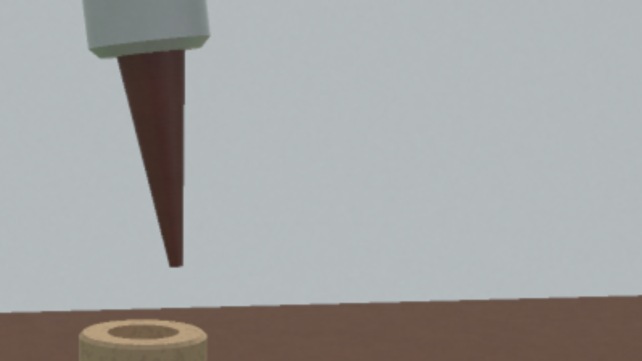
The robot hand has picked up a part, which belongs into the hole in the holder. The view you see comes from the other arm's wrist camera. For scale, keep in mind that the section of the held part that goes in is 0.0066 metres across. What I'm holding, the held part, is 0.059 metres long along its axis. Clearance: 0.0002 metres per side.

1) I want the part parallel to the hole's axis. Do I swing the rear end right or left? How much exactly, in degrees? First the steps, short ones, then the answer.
Lower end at (176,266)
20 mm back along its center line: (151,57)
If it were straight, that would be at (177,56)
The difference has a component of 25.6 px left
At about 10.56 px/mm, that's 25.6 / 10.56 = 2.4 mm
Its rear end leans asin(2.4 / 20) = 7° that way, so its lower end points right
Final answer: right, 7°
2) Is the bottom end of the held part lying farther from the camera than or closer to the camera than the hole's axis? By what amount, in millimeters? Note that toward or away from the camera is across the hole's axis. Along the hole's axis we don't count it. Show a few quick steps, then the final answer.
Lower end at (176,266), hole at (143,331)
Gap along the axis ≈ 6.3 mm
Pushed straight in, it lands at (176,330)
Its miss has a component of 1.4 px farther from the camera
Scale that way ≈ 2.11 px/mm
Offset = 1.4 / 2.11 = 0.7 mm
Final answer: farther, 0.7 mm
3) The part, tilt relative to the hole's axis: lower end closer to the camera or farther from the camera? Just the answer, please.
closer
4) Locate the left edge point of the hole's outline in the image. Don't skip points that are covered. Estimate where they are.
(107,331)
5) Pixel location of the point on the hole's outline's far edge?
(143,324)
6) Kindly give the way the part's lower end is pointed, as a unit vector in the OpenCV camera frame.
[0.11, 0.98, 0.18]
